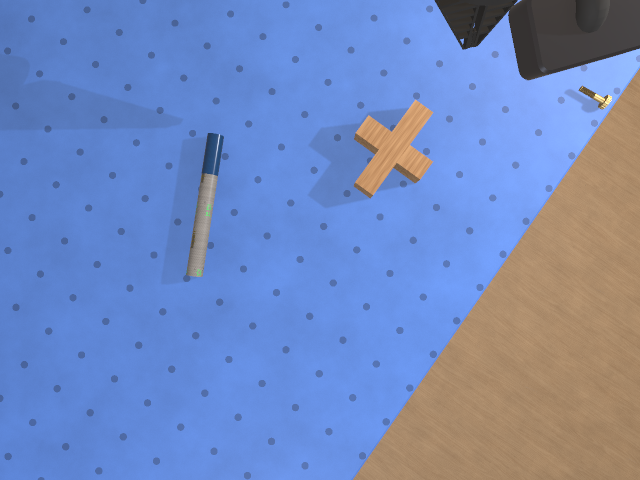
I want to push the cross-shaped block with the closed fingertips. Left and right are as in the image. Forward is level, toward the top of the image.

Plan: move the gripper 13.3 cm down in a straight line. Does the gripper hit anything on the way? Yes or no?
Yes
